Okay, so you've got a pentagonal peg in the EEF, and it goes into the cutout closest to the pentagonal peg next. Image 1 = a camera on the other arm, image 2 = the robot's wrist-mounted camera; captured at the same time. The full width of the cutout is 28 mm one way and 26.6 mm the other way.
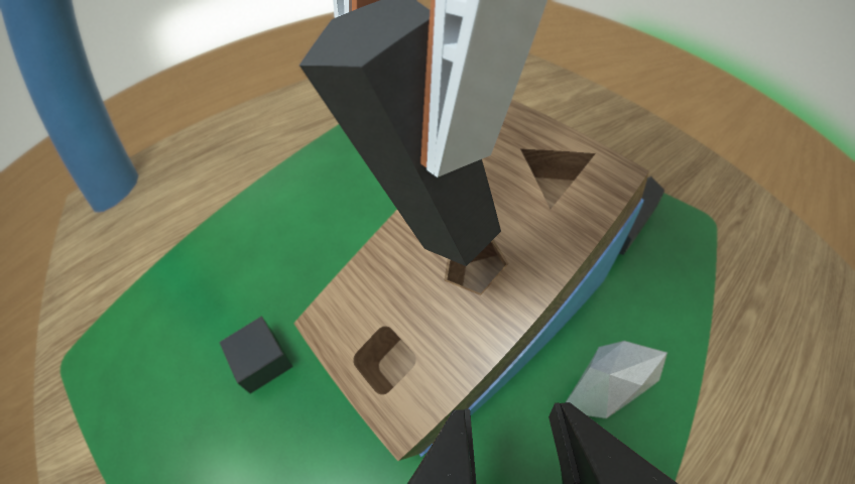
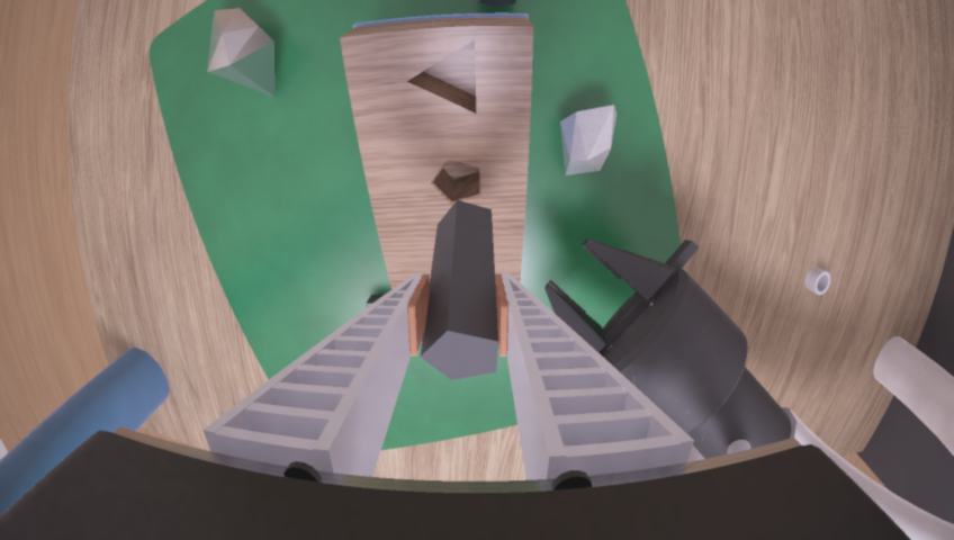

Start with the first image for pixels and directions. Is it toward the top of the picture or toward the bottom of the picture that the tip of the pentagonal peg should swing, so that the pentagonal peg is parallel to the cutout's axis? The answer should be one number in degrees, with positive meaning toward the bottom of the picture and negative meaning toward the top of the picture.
-3
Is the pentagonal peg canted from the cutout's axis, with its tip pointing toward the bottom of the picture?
yes
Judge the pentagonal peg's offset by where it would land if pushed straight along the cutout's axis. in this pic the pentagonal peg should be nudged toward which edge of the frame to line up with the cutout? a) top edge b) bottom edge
a
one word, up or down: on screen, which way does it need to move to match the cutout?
up
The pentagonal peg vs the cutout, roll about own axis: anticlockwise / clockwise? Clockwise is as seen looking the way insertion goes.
clockwise
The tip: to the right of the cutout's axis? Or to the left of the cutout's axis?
right
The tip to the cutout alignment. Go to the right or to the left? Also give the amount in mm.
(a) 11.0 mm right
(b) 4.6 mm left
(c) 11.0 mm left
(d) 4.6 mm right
b
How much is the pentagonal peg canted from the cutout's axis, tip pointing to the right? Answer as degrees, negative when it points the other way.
-3
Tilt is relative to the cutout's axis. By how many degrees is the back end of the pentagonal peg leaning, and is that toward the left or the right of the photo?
3°, toward the right.
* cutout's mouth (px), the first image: (474, 262)
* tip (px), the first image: (460, 229)
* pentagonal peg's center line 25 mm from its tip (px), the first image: (441, 188)
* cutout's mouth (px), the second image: (458, 182)
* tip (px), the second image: (467, 224)
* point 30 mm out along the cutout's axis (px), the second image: (456, 214)
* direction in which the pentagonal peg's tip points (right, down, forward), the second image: [0.00, -0.64, 0.77]
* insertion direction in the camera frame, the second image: [0.00, -0.69, 0.72]
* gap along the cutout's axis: 39.6 mm
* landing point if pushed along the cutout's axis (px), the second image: (468, 180)
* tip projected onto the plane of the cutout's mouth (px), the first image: (484, 267)
